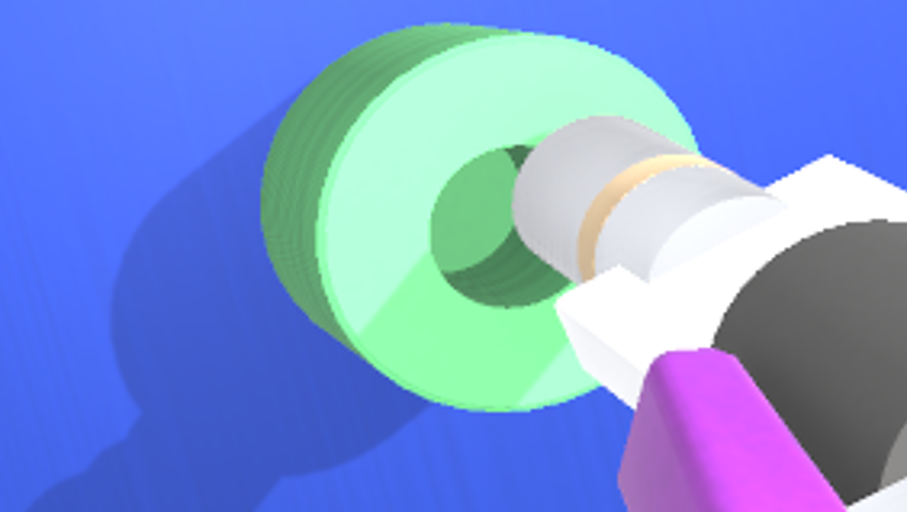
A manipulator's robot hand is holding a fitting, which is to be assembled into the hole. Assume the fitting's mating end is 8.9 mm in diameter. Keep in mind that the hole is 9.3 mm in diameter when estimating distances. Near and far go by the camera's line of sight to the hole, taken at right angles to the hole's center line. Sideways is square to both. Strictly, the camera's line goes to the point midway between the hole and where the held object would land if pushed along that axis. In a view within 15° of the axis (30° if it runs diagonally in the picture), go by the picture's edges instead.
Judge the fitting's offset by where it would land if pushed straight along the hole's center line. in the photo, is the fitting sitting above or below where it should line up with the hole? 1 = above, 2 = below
1

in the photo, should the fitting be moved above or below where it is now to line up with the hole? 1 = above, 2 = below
2

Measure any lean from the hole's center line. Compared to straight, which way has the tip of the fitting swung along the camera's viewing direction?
Toward the camera

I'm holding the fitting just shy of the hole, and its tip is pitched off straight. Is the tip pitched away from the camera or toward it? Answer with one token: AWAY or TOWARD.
TOWARD

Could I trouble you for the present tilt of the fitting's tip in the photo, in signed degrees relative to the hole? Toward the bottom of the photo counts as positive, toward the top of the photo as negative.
-7°

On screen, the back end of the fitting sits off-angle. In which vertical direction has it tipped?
Down

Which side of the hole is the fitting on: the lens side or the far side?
the far side

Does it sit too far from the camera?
Yes.
